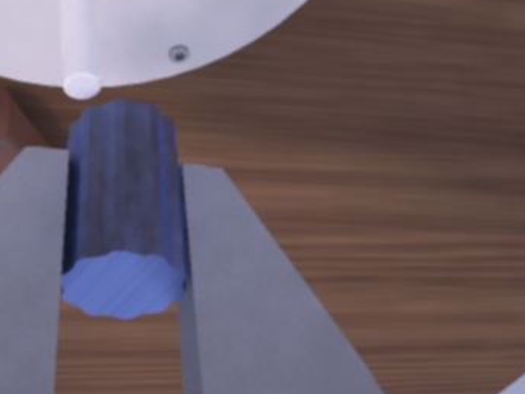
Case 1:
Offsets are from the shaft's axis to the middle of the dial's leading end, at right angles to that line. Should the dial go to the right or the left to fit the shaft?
It should go to the left.
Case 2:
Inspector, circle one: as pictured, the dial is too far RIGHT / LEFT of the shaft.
Right
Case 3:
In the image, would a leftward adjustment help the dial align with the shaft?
Yes
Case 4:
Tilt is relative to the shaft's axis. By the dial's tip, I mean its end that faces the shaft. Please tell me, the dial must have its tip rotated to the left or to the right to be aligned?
To the left.
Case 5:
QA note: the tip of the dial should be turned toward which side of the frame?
Left
